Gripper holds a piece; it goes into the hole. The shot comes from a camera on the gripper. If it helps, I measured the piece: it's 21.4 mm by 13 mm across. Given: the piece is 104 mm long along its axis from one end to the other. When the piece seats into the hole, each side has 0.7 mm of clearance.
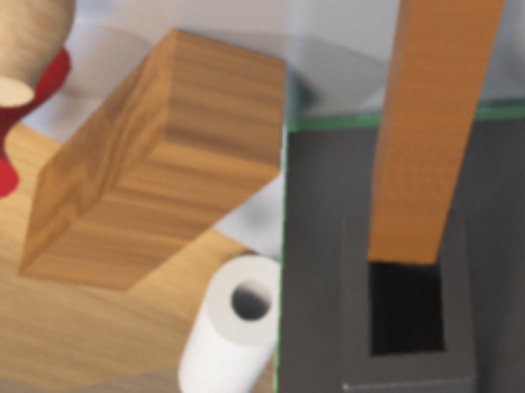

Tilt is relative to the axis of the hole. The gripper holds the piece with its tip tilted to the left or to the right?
The tip is tilted to the left.
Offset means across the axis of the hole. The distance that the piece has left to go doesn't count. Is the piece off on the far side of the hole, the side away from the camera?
Yes
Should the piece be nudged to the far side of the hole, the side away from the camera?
No
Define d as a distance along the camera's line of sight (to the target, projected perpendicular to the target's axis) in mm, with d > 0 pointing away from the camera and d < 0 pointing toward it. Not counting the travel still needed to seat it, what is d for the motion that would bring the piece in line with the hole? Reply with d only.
-13
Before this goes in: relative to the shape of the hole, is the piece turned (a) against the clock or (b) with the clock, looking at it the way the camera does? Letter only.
b
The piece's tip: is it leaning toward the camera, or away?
toward
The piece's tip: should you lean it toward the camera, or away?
away
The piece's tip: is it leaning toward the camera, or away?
toward
